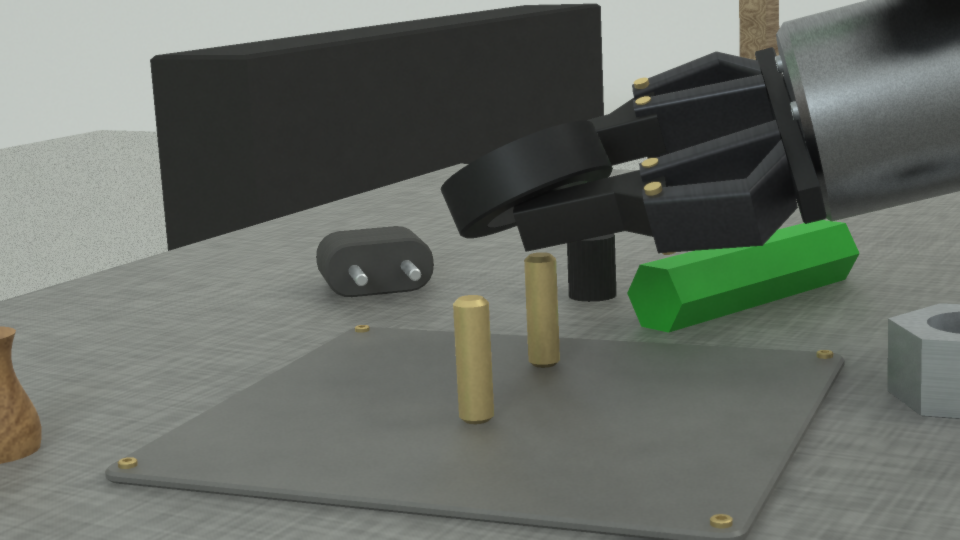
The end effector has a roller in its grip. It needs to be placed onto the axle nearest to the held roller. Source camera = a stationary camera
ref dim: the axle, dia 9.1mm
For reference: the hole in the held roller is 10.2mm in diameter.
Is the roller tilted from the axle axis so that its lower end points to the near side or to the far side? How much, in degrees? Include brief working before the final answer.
If it were straight, the roller would be seen about 80° from end-on
It's seen about 99° from end-on
Its top leans 99 - 80 = 19° to the far side, so its lower end points to the near side
Final answer: 19 degrees to the near side

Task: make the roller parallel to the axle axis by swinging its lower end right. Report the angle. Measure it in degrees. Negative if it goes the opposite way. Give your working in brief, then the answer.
Lower end at x=537, y=204
10 mm back along its center line: x=523, y=172
If it were straight, that would be at x=536, y=169
The difference has a component of 12.9 px left
At about 3.57 px/mm, that's 12.9 / 3.57 = 3.6 mm
Its top leans asin(3.6 / 10) = 21° that way, so its lower end points right
Final answer: -21

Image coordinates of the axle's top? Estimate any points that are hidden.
x=539, y=254

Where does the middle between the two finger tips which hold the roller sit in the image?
x=521, y=193

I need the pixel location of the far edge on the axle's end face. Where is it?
x=539, y=252

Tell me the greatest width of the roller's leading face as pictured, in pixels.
166

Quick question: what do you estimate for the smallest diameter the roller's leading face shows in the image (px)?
26

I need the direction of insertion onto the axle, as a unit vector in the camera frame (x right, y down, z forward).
[0.05, 0.98, 0.21]

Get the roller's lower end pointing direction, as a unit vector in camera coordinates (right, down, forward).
[0.39, 0.91, -0.13]

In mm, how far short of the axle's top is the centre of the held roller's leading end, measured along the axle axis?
15.1 mm

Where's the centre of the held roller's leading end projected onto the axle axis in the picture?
x=537, y=202

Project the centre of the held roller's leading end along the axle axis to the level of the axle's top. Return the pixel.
x=539, y=257

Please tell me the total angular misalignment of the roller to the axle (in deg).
29
